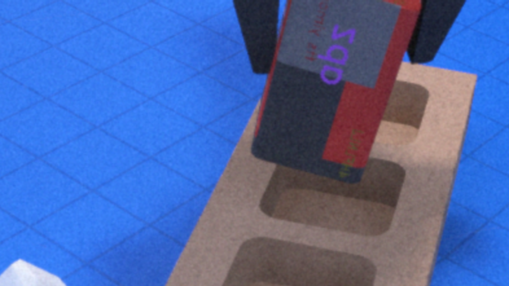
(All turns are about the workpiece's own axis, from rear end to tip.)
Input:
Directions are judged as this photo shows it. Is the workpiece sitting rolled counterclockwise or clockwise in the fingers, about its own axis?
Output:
Clockwise
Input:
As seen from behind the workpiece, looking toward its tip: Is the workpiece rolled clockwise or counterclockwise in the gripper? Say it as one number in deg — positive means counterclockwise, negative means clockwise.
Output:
-17
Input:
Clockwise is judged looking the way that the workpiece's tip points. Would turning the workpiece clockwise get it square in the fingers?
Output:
No
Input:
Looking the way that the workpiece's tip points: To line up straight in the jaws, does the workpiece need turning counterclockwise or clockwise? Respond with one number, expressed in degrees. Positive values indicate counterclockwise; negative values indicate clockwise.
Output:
17
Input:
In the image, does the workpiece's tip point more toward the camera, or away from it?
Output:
Away
